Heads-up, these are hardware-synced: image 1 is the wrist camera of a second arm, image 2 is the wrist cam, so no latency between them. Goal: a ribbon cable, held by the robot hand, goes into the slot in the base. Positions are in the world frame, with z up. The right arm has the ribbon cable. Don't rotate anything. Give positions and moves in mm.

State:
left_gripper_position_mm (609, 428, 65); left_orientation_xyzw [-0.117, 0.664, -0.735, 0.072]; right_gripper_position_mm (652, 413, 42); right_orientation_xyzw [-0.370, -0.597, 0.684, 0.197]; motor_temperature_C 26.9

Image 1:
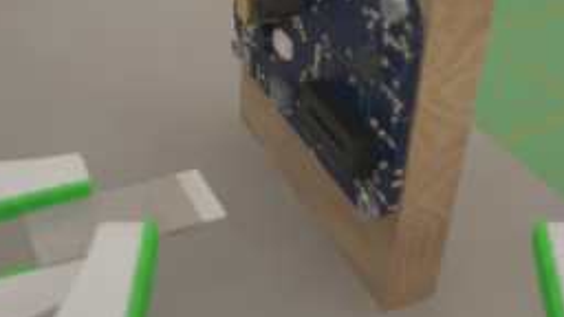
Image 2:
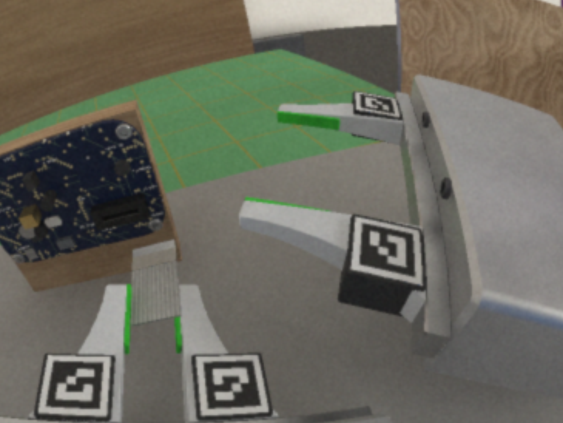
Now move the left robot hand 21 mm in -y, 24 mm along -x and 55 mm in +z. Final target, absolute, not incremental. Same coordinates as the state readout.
(585, 407, 120)
